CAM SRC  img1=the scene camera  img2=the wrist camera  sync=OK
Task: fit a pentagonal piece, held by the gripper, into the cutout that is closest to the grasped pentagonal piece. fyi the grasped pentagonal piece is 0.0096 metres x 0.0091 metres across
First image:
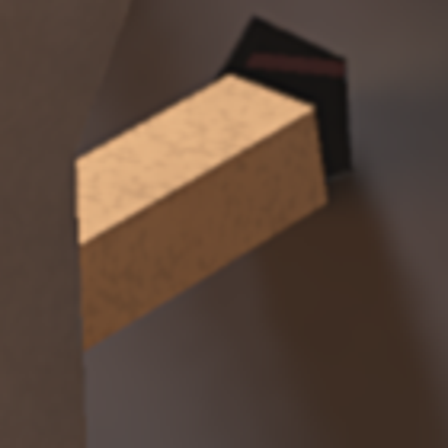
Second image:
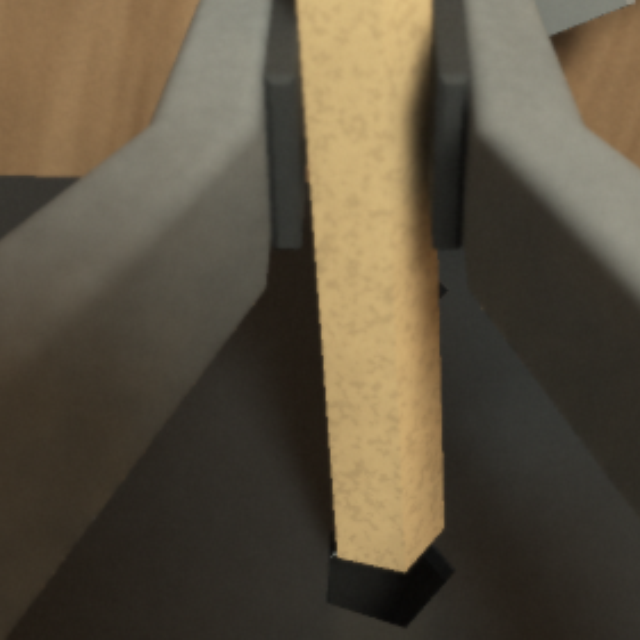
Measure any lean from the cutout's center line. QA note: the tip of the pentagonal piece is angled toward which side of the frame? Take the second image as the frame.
Right
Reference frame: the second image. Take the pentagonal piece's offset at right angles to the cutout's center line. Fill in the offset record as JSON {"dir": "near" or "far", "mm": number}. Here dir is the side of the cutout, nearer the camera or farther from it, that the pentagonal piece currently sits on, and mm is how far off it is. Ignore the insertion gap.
{"dir": "far", "mm": 2.1}
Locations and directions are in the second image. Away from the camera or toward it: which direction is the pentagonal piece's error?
Away from the camera.
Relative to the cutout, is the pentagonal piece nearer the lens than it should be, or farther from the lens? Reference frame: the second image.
Farther
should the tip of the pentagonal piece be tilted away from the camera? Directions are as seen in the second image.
yes
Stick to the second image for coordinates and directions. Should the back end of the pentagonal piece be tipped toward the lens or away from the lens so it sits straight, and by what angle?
Toward the lens, 6°
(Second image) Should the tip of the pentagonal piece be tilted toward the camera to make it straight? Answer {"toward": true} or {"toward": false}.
{"toward": false}
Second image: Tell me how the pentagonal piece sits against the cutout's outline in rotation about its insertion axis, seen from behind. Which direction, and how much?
Counterclockwise, 2 degrees
